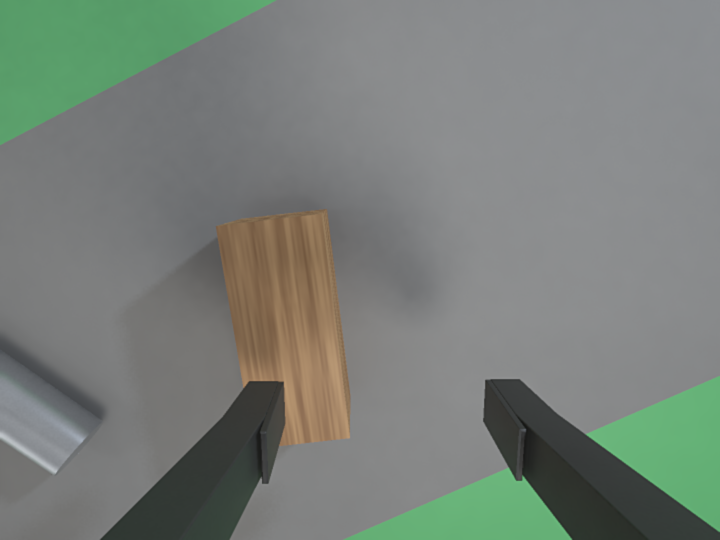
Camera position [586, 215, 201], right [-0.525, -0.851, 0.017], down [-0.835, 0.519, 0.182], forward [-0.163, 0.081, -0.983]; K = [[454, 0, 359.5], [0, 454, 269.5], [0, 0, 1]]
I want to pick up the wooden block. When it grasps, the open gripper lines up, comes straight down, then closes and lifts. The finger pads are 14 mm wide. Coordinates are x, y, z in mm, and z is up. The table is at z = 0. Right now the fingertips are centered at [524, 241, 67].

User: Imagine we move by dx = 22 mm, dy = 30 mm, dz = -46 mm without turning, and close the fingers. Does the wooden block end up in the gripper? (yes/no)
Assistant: yes
